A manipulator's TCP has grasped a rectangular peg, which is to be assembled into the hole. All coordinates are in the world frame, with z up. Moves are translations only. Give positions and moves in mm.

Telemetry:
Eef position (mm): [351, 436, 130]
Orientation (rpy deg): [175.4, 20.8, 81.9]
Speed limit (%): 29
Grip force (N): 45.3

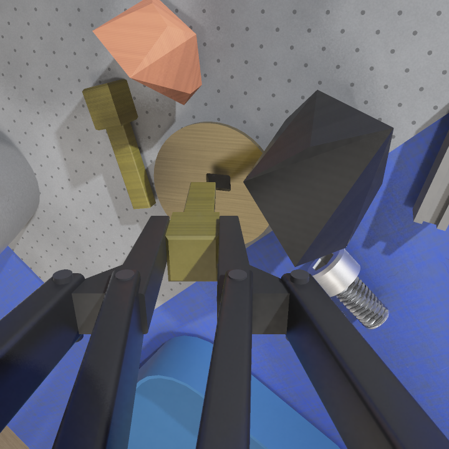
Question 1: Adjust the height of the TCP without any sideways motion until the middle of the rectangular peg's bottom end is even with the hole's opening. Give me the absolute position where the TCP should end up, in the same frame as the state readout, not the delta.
[351, 436, 118]
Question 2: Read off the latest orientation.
[175.4, 20.8, 81.9]
